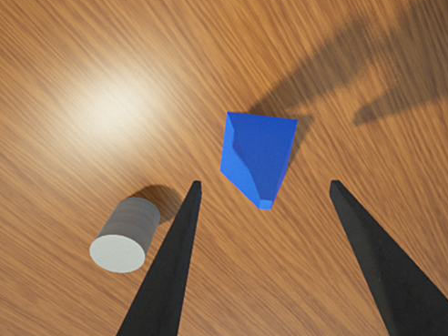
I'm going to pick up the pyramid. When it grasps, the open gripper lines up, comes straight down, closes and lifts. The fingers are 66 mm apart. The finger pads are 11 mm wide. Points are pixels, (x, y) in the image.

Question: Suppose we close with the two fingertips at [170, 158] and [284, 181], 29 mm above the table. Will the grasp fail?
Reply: No.
